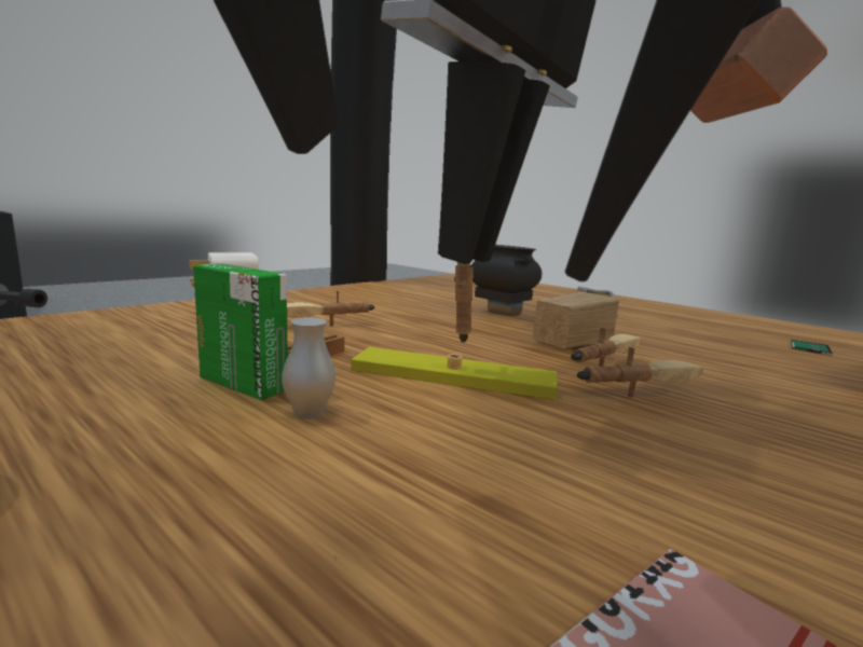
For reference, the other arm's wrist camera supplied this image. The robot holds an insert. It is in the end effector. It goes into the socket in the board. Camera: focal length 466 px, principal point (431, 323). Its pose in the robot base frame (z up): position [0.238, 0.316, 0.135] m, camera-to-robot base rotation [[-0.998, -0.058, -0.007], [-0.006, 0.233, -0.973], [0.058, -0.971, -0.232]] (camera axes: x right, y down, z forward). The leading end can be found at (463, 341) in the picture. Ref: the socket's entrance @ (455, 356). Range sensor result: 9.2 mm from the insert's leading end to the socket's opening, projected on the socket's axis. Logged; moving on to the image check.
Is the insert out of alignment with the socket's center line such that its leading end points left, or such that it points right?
right

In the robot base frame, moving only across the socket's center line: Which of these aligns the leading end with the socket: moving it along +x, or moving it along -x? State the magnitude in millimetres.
+x, 4 mm

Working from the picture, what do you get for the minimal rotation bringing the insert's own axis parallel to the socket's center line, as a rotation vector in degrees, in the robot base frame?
[5, -4, 0]

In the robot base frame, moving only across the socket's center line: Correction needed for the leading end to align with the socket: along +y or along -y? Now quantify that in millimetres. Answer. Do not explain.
-y, 3 mm

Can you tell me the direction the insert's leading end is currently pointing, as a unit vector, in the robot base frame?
[-0.07, -0.08, -0.99]
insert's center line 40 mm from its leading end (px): (464, 266)
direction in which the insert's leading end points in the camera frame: [0.01, 0.95, 0.31]
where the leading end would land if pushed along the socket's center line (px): (462, 358)
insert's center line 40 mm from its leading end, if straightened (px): (469, 265)
